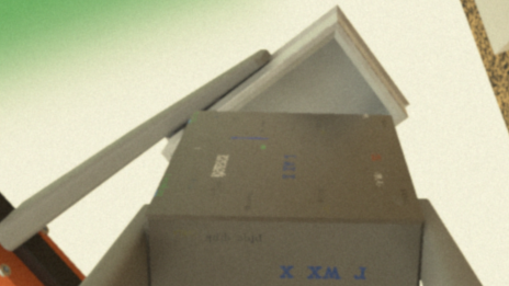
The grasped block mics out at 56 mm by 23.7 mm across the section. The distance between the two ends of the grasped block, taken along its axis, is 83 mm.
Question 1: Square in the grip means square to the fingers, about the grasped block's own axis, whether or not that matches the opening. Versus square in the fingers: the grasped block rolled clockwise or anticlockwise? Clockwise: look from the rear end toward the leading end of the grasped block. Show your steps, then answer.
Across its leading end, its midline runs from (197, 149) to (386, 153)
Square in the fingers, that would run from (198, 153) to (386, 150)
So it's rolled about 2° clockwise
=> Clockwise
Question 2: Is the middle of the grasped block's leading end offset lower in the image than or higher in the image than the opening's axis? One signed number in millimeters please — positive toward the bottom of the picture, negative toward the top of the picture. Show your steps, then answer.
Leading end at (292, 151), opening at (283, 135)
Gap along the axis ≈ 26.5 mm
Pushed straight in, it lands at (295, 129)
Its miss has a component of 6.2 px toward the top of the picture
Scale that way ≈ 3.08 px/mm
Offset = 6.2 / 3.08 = 2.0 mm
=> -2.0
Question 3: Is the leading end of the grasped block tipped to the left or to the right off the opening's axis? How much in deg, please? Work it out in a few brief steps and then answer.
Leading end at (292, 151)
50 mm back along its center line: (288, 213)
If it were straight, that would be at (285, 208)
The difference has a component of 2.9 px to the right
At about 4.21 px/mm, that's 2.9 / 4.21 = 0.7 mm
Its rear end leans asin(0.7 / 50) = 1° that way, so its leading end points to the left
=> Left, 1°
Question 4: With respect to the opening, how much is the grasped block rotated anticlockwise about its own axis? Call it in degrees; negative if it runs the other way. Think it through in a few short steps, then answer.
Across its leading end, its midline runs from (197, 149) to (386, 153)
Matched to the opening, that would run from (219, 205) to (368, 96)
So it's rolled about 38° clockwise
=> -38
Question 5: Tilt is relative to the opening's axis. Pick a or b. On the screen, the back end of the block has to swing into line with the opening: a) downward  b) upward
b
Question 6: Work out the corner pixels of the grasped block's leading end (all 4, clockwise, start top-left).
(197, 112), (388, 116), (384, 189), (198, 185)
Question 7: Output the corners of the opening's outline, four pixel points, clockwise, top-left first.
(178, 156), (334, 38), (391, 115), (236, 226)
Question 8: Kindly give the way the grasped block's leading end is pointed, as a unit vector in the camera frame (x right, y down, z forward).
[-0.02, -0.37, 0.93]
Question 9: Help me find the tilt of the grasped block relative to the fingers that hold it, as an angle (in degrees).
0°
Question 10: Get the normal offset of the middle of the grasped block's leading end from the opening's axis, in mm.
4.1 mm
